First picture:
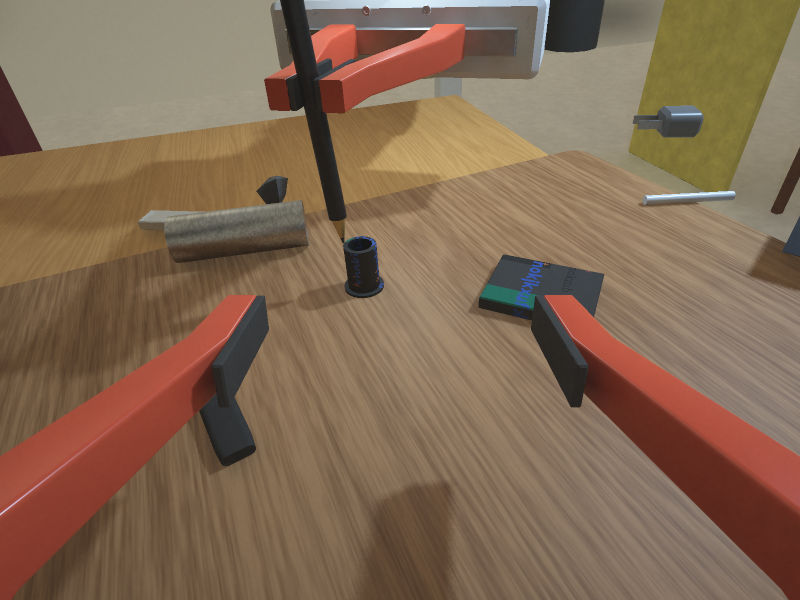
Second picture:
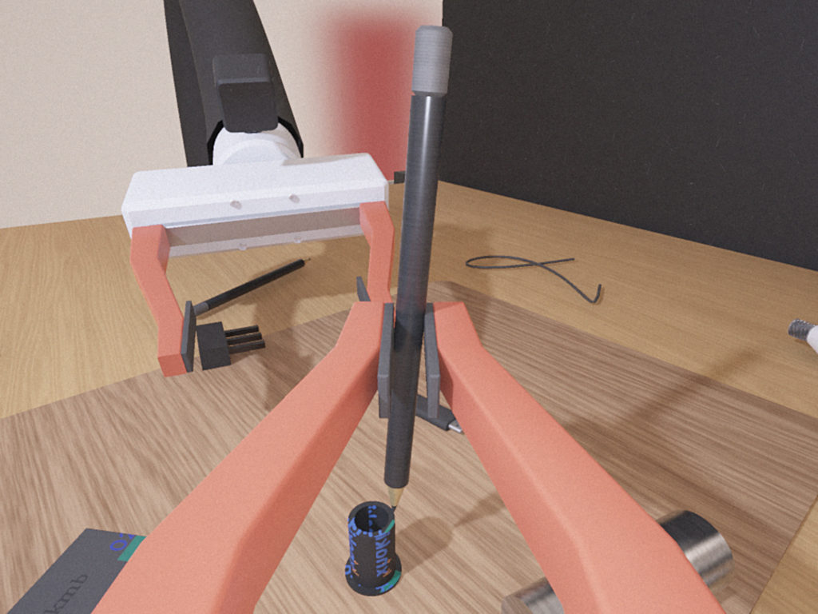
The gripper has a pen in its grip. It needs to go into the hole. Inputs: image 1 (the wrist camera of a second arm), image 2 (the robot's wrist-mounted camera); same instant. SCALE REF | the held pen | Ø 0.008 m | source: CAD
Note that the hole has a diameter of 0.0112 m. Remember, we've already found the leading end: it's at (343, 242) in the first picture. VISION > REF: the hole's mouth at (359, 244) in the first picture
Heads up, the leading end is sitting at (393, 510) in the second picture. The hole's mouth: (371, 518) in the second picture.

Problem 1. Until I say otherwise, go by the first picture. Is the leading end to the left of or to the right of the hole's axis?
Left
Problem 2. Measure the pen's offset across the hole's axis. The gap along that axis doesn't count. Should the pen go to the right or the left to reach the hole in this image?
The right
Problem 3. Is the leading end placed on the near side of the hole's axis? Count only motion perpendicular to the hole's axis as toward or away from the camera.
No
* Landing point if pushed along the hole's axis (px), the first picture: (343, 245)
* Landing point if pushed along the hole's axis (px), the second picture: (393, 513)
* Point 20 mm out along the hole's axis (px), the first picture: (355, 204)
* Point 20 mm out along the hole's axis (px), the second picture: (369, 469)
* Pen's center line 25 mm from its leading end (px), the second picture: (398, 449)
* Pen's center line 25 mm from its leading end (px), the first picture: (332, 191)
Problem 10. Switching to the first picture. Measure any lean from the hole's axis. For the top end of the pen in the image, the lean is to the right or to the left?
left
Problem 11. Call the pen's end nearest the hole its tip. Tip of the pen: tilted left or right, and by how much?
Right by 4°
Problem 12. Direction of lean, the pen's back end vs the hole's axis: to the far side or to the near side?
Far side
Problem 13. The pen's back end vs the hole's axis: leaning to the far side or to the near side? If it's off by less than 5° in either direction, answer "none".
none
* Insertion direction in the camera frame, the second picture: [0.00, 0.92, 0.40]
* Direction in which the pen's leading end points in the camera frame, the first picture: [0.12, 0.80, 0.58]
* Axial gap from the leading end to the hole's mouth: 1 mm
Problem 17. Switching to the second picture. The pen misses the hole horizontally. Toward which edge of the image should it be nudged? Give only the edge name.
left
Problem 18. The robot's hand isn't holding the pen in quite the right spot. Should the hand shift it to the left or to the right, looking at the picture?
It should shift it to the left.
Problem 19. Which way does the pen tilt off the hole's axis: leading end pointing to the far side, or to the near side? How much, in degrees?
1° to the far side
